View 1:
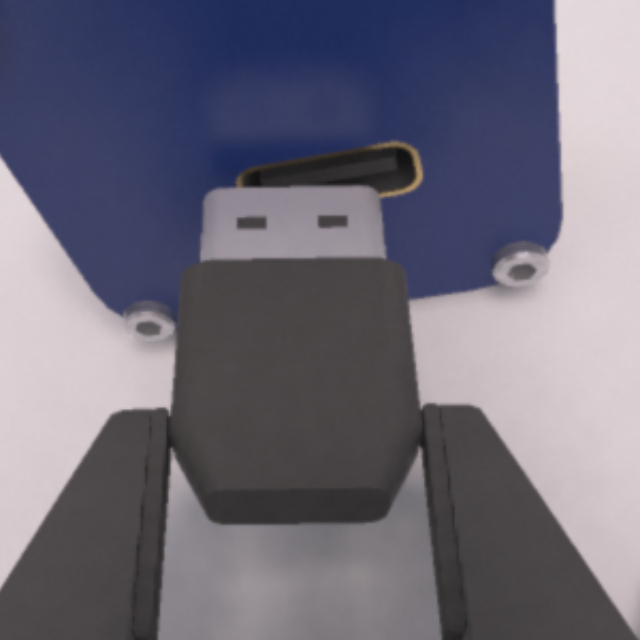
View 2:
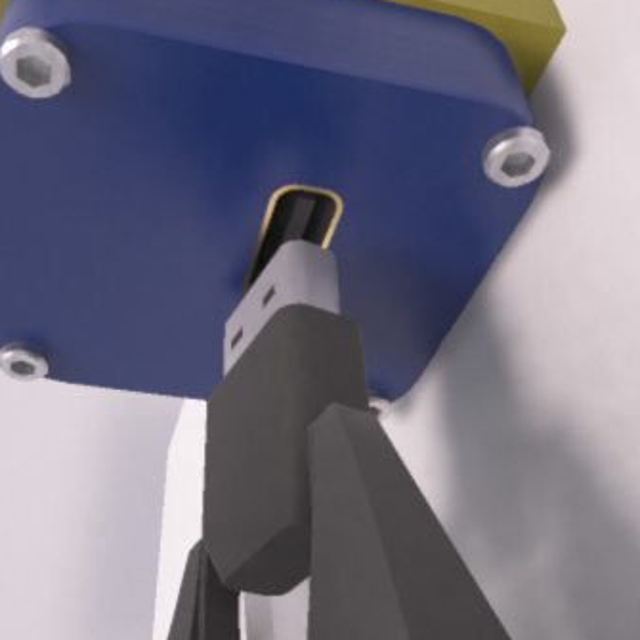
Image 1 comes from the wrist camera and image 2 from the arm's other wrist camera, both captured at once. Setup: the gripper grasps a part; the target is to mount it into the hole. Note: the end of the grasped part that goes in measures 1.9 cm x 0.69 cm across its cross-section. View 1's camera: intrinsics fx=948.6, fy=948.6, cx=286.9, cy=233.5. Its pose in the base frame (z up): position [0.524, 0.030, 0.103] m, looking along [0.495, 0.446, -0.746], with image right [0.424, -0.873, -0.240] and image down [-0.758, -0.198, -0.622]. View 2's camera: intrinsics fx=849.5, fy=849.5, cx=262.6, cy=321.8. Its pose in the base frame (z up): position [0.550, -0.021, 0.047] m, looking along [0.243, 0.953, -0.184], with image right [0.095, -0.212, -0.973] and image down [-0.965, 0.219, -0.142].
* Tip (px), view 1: [292, 207]
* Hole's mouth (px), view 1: [328, 180]
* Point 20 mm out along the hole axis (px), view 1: [336, 329]
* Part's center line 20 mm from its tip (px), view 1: [294, 363]
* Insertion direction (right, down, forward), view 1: [-0.01, -0.77, 0.64]
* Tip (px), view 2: [277, 293]
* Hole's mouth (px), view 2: [289, 250]
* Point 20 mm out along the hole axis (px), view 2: [295, 385]
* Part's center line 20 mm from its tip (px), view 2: [281, 434]
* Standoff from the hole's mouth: 4 mm
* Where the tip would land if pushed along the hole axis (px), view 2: [277, 272]
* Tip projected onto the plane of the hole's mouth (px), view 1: [291, 183]
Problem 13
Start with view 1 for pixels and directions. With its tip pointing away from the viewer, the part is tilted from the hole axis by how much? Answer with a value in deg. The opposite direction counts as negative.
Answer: 0
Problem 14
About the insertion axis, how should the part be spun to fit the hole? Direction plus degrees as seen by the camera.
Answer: CCW 13°
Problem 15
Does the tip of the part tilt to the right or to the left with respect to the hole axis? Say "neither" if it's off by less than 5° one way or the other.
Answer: neither
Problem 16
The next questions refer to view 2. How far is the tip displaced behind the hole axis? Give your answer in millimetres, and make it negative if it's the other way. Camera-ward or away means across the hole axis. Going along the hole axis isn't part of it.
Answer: 4
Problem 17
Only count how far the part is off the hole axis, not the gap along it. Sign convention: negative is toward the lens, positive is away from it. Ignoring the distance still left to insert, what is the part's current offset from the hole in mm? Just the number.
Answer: 4
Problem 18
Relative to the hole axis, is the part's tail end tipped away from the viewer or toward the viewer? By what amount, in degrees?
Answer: 0°
